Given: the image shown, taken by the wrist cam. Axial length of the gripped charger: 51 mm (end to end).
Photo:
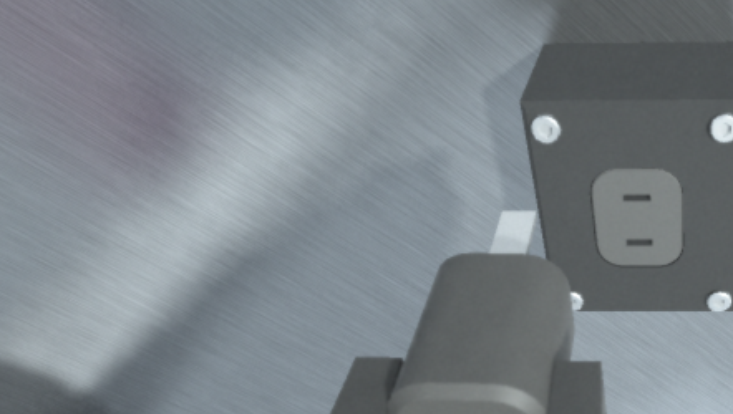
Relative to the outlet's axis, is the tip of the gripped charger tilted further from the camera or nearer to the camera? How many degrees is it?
1.9° nearer

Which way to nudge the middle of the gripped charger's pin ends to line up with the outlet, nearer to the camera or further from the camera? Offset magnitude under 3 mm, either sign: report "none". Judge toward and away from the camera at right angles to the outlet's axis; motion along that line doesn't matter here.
Further

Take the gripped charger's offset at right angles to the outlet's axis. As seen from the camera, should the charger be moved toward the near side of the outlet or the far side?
far

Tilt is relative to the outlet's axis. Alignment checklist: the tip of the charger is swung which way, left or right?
left

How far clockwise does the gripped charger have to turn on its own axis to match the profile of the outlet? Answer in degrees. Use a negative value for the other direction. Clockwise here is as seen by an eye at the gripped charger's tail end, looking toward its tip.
-2.1
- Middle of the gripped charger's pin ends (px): (524, 241)
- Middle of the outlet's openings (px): (638, 220)
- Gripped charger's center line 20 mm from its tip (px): (507, 308)
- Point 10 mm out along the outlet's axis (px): (635, 243)
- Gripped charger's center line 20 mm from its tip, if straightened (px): (504, 305)
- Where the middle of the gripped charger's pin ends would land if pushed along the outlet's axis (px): (553, 148)
